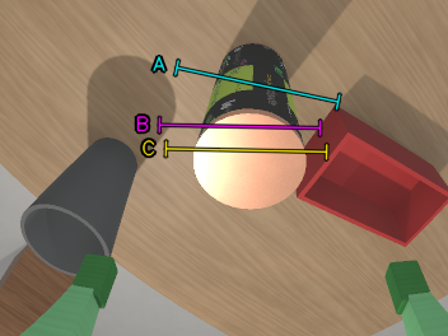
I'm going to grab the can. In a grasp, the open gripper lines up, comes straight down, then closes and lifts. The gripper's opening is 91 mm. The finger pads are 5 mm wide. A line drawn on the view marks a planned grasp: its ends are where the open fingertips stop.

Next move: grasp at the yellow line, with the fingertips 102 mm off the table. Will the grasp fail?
No
